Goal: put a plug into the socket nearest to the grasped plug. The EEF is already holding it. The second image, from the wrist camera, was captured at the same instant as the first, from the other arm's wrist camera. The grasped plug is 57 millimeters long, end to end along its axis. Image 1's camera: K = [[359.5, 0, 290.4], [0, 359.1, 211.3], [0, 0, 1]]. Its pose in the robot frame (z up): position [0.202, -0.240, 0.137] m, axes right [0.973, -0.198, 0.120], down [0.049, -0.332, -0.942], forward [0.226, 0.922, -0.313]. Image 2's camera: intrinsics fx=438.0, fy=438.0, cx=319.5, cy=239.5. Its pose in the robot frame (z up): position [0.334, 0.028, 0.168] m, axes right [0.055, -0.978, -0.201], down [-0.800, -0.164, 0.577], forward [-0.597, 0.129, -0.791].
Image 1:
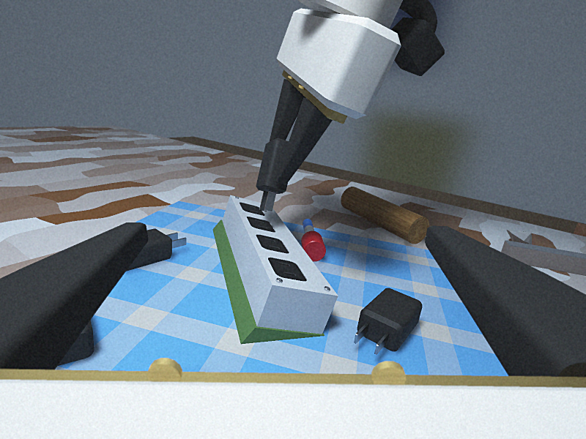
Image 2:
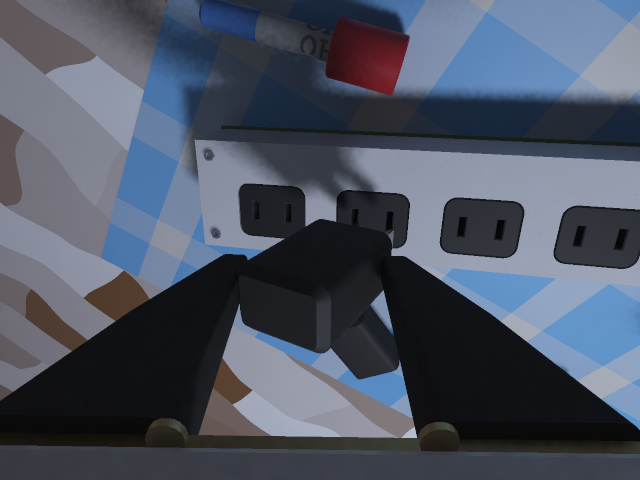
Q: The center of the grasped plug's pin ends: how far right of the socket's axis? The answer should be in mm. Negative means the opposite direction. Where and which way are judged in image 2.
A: 2

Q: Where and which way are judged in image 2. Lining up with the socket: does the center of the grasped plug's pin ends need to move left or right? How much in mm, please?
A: Left, 2 mm

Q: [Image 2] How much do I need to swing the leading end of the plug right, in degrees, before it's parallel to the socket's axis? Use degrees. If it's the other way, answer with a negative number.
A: -18.2

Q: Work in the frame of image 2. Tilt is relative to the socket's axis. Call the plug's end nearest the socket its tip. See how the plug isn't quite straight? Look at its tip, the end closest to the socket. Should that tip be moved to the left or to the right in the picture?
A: Left

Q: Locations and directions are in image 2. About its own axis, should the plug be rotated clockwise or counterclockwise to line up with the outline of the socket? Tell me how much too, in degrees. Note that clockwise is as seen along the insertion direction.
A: Clockwise, 0.1 deg

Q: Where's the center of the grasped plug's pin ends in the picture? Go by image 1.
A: [265, 210]

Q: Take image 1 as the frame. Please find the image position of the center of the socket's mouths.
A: [261, 224]

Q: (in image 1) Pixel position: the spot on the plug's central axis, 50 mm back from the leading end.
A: [279, 150]

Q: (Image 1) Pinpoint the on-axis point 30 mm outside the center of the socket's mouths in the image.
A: [272, 190]

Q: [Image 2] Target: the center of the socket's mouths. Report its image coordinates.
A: [371, 219]

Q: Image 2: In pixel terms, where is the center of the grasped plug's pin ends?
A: [374, 234]

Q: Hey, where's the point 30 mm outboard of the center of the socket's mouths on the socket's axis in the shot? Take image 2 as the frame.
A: [362, 252]

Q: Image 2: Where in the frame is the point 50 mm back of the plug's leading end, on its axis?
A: [292, 299]

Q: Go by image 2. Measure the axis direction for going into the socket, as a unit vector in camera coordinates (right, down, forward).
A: [0.20, -0.38, 0.90]

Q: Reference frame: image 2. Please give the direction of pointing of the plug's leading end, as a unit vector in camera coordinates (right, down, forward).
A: [0.51, -0.33, 0.80]

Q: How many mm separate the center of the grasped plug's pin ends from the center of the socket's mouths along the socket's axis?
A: 12 mm

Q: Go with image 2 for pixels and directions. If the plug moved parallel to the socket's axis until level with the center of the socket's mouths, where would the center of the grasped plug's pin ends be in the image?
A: [377, 222]

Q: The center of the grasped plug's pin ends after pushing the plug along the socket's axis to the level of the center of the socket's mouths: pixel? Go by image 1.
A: [260, 224]

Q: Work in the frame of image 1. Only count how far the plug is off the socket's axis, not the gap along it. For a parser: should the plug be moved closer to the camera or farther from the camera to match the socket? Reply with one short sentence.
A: It should be moved farther from the camera.

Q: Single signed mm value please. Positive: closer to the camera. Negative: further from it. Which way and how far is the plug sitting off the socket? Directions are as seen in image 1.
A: 2
